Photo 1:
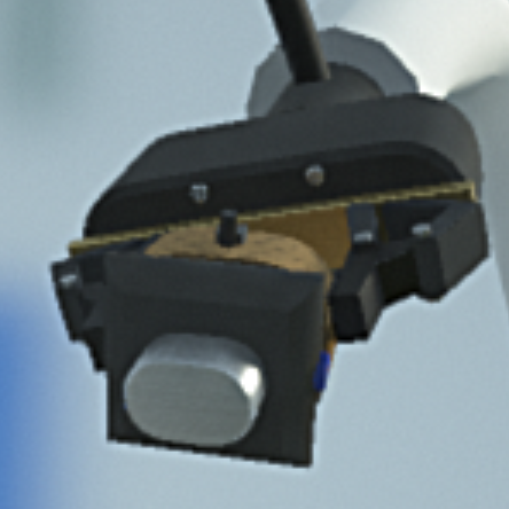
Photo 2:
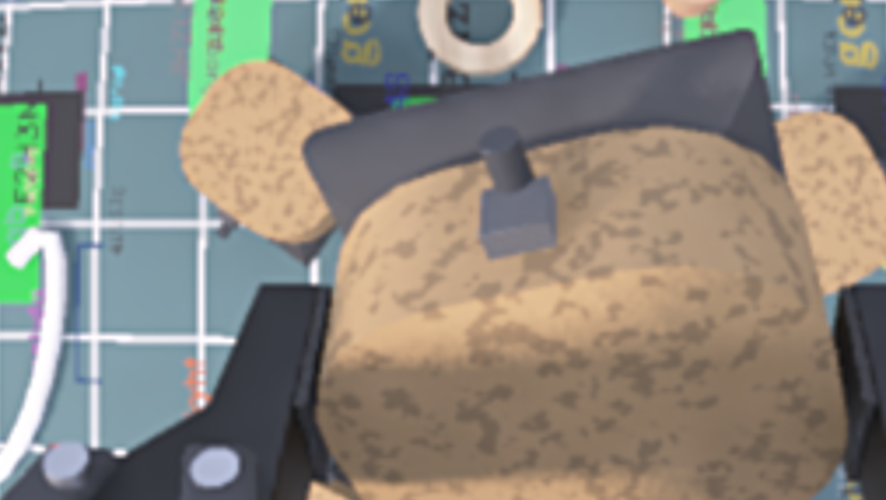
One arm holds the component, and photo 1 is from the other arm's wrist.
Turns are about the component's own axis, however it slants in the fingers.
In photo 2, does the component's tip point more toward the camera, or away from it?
Away
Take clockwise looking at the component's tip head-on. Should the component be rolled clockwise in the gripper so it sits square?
No
